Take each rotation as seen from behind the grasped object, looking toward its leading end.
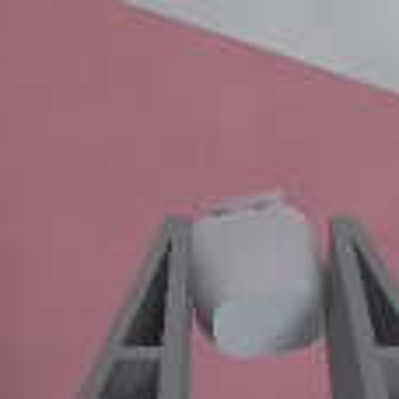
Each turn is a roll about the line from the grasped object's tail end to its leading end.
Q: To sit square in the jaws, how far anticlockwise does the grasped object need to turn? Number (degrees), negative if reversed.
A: -8
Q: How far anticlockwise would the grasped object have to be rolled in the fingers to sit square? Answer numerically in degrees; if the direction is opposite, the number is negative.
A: -8
